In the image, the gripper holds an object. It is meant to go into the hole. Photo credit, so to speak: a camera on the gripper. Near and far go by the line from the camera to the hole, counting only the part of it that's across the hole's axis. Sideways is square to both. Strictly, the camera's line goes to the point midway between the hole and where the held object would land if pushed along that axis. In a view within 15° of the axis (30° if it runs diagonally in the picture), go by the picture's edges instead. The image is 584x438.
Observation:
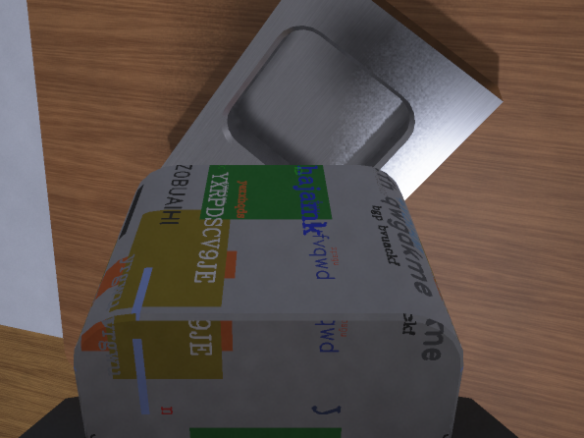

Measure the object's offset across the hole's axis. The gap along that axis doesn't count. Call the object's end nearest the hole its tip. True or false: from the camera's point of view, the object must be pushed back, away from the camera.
True

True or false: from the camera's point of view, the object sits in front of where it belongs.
True

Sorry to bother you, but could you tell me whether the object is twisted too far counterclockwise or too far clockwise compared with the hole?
Counterclockwise

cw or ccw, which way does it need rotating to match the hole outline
cw

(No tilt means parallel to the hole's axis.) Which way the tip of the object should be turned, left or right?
It should be turned to the right.

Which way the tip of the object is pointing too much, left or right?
It points too much to the left.

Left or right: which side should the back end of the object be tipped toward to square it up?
Left

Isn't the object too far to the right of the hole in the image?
Yes
